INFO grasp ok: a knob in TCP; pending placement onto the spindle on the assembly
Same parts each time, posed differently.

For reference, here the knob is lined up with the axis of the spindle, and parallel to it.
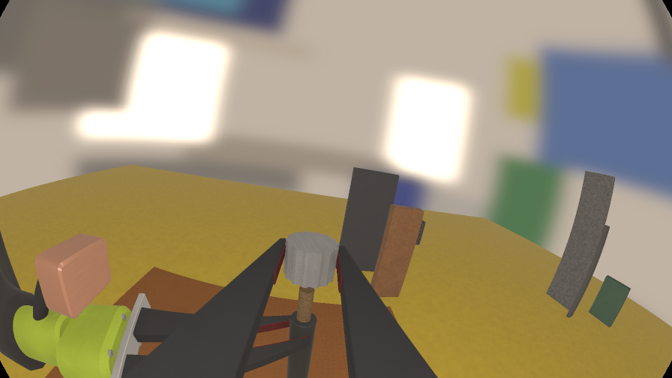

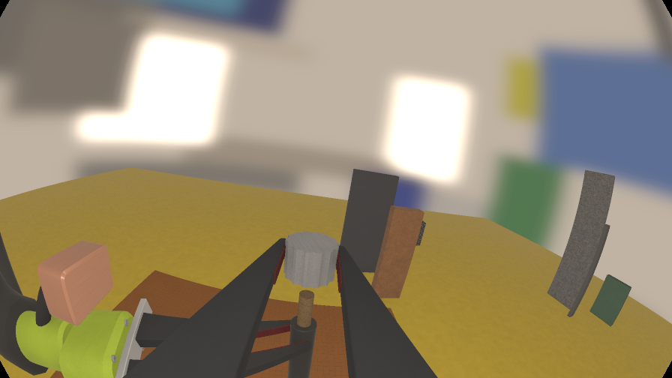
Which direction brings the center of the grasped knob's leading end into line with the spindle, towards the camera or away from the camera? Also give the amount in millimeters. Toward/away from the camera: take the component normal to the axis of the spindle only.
0 mm

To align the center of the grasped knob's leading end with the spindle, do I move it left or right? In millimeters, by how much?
0 mm

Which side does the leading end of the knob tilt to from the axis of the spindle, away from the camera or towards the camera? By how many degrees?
0°

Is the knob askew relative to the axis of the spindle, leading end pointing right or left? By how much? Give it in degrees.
0°
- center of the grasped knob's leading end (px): (309, 273)
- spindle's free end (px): (306, 294)
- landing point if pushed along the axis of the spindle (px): (306, 294)
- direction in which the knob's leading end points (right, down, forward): [-0.13, 0.98, 0.17]
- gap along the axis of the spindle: 15 mm

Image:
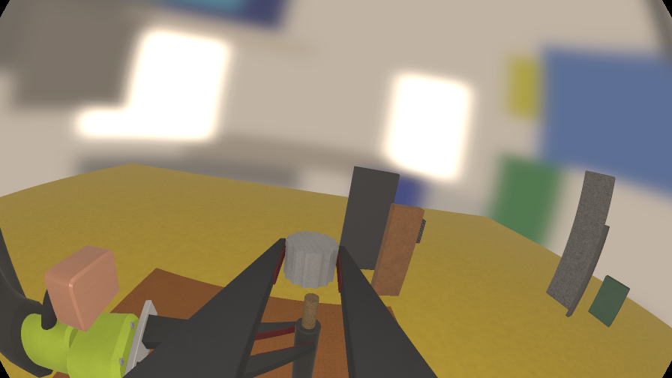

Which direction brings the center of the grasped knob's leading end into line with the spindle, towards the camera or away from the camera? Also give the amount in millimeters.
away, 2 mm

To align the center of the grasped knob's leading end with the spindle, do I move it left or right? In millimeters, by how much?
right, 4 mm

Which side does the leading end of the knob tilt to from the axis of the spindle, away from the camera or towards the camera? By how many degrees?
0°

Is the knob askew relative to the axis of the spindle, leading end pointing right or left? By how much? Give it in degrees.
0°
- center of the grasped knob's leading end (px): (308, 273)
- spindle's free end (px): (311, 297)
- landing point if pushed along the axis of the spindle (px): (305, 298)
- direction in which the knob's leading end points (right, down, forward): [-0.15, 0.97, 0.20]
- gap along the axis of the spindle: 18 mm

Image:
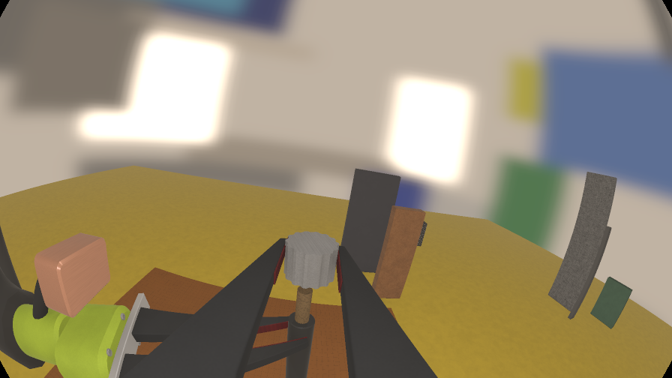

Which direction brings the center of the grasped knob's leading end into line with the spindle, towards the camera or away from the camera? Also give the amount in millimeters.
towards, 1 mm

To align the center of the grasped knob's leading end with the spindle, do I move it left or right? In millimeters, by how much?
left, 1 mm

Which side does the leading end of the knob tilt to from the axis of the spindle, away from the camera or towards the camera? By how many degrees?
away, 2°

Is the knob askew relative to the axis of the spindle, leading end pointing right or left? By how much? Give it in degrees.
right, 1°
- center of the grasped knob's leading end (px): (309, 273)
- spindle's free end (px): (305, 289)
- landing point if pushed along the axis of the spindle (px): (307, 288)
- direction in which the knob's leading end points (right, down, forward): [-0.13, 0.97, 0.22]
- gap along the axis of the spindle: 11 mm

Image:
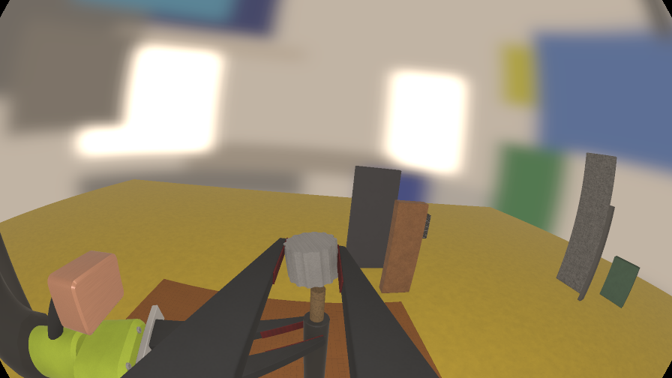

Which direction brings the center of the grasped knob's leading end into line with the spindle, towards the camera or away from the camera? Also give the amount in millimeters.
away, 2 mm

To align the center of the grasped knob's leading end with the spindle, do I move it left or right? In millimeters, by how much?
right, 3 mm

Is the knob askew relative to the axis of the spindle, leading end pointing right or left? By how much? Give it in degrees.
right, 8°
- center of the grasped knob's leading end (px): (313, 274)
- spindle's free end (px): (318, 288)
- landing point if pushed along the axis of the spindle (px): (313, 290)
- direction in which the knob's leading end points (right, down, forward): [0.06, 0.98, 0.19]
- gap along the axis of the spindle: 12 mm

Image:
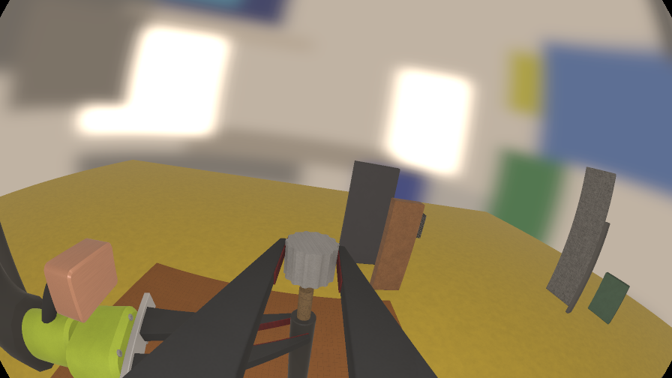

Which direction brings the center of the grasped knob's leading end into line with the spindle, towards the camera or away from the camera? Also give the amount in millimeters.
away, 4 mm

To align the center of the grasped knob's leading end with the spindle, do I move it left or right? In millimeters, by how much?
0 mm

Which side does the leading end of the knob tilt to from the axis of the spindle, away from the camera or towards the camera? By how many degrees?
0°

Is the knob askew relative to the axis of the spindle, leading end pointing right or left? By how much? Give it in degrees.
0°
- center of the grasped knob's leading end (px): (309, 273)
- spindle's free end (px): (306, 288)
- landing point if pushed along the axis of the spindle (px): (306, 292)
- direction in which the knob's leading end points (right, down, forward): [-0.14, 0.97, 0.21]
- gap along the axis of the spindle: 14 mm
